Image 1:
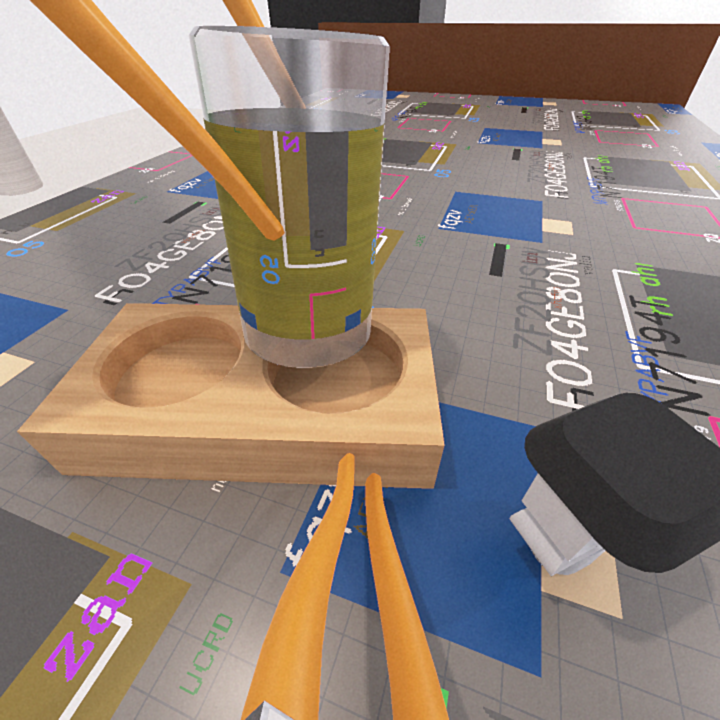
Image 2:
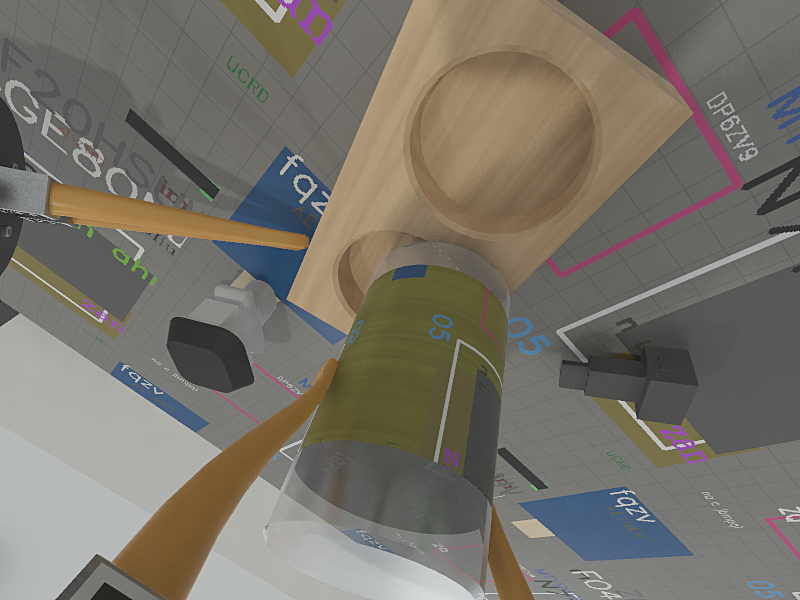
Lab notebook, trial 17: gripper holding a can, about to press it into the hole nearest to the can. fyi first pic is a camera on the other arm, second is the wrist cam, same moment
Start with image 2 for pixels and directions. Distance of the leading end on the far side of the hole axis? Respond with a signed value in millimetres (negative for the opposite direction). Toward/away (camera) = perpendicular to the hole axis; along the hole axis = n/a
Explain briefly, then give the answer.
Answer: Image 2: leading end at (440, 294), hole at (398, 293)
Image 1: leading end at (308, 331), hole at (335, 356)
Let g be the gap along the axis, d the offset away from image 2's camera, and s the offset to the right in image 2
s ≈ 17.6 mm
In image 2 it looks -7.5 mm out along the axis: 0.67 g + 0.74 d - 0.05 s = -7.5
In image 1 it looks -12.3 mm across the axis (right is positive): 1.0 d - 0.05 s = -12.3
Solving: g = 2.7 mm, d = -11.4 mm
Answer: -11.4

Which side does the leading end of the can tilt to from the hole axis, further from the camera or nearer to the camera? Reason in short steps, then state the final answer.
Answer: If it were straight, the can would be seen about 40° from end-on
It's seen about 44° from end-on
Its rear end leans 44 - 40 = 4° further from the camera, so its leading end points nearer to the camera
Answer: nearer

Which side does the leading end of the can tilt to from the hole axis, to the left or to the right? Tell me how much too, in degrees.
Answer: left, 4°
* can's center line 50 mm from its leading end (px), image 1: (302, 229)
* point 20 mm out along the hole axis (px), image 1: (333, 322)
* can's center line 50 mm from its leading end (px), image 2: (416, 387)
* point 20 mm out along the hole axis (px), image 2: (385, 321)
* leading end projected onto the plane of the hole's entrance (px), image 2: (441, 291)
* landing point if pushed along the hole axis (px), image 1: (308, 335)
